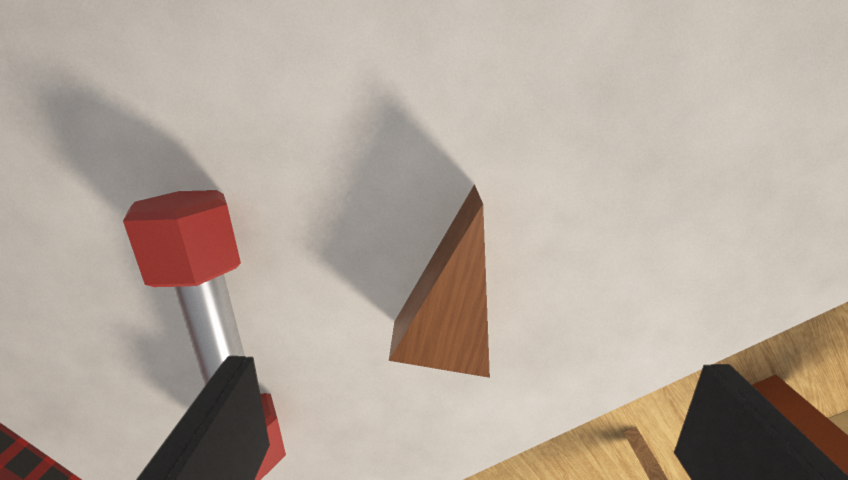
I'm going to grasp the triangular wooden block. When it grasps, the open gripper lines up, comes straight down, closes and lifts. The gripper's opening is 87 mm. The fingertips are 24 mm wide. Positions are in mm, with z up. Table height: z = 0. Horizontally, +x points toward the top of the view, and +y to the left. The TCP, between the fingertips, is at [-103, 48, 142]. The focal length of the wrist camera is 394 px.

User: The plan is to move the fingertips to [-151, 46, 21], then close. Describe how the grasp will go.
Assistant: It's held firmly, and lifts cleanly.

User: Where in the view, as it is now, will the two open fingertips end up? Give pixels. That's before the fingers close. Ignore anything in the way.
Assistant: [369, 301] and [532, 303]

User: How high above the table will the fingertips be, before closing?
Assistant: 21 mm
